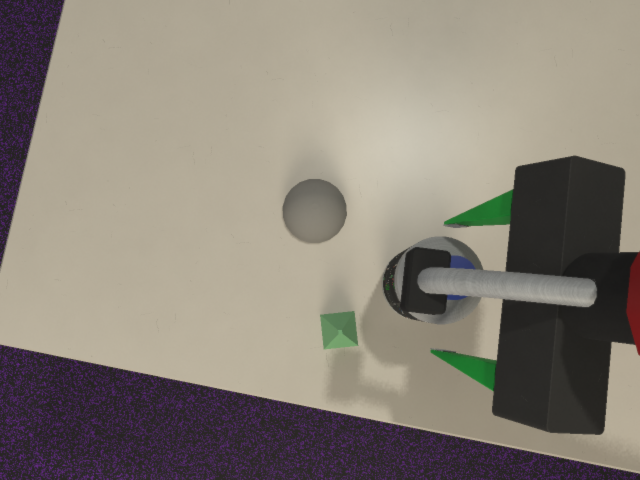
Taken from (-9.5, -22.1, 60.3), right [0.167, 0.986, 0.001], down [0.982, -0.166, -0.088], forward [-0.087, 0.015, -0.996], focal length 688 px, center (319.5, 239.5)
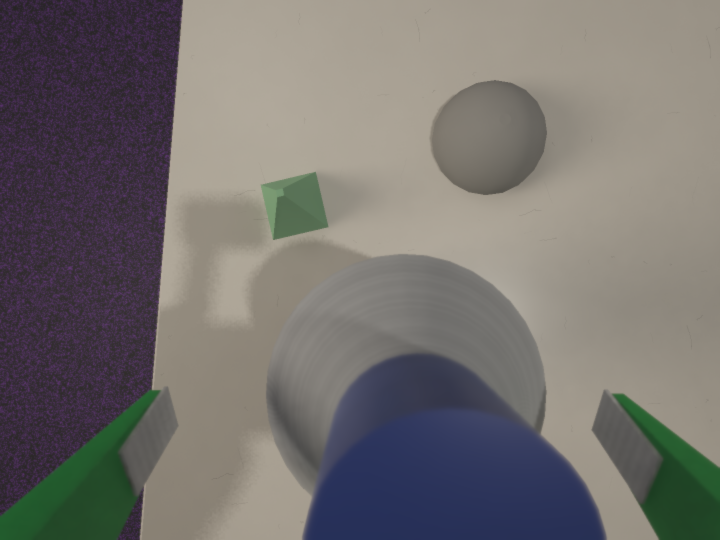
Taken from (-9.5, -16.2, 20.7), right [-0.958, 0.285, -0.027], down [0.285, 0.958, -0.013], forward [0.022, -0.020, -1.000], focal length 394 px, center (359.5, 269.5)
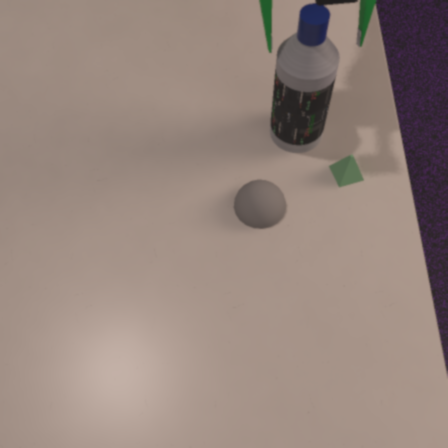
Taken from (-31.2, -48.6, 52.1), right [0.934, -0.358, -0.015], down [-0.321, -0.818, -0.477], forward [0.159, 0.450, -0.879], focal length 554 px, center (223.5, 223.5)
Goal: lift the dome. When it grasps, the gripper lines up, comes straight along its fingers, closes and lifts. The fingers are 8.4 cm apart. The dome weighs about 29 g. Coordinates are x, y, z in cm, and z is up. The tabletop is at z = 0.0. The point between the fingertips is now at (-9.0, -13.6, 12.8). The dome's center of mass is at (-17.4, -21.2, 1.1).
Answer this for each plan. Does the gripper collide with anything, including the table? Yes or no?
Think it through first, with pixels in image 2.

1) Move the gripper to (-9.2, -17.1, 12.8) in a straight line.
Path of the gripper's tip: (382, 407) to (342, 235)
Height above the table: 12.8 cm to 12.8 cm
Nothing is in the way.
Answer: No
